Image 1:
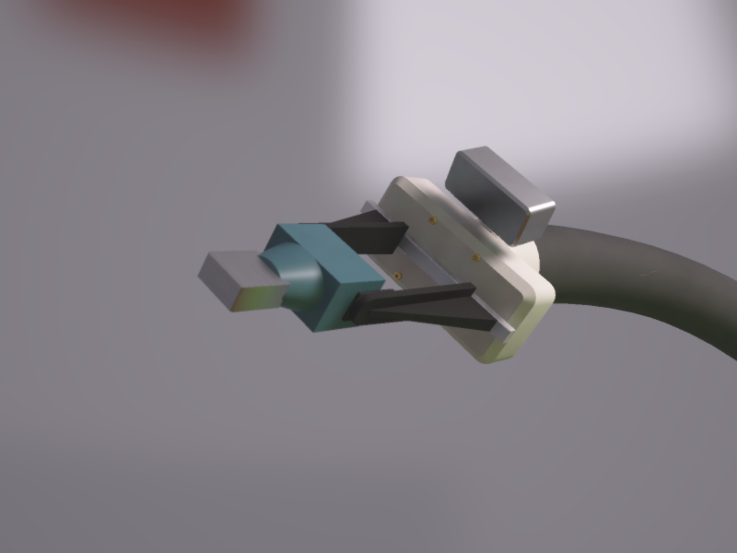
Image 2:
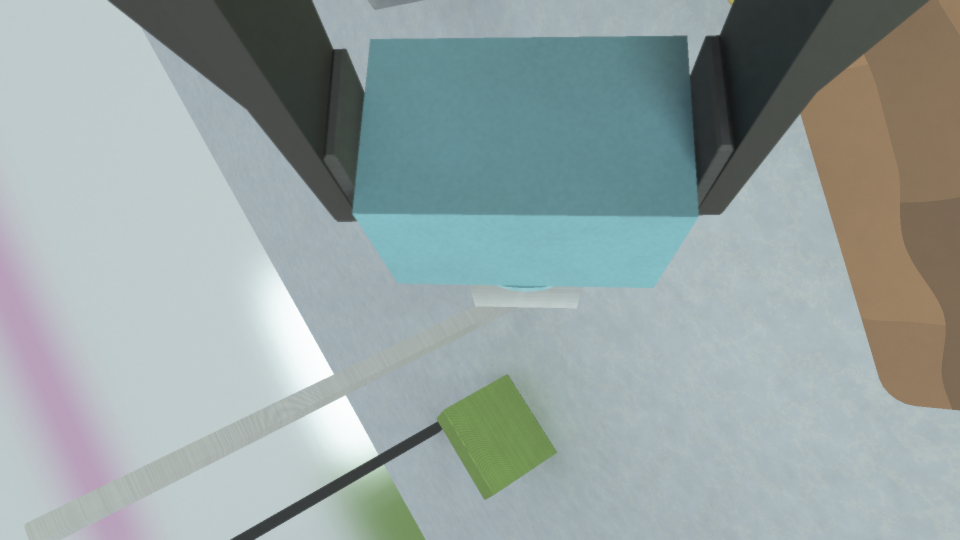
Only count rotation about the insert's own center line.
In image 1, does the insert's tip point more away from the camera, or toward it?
toward

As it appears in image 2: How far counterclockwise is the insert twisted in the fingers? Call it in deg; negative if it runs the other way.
-2

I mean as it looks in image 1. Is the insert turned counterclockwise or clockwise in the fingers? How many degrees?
counterclockwise, 2 degrees
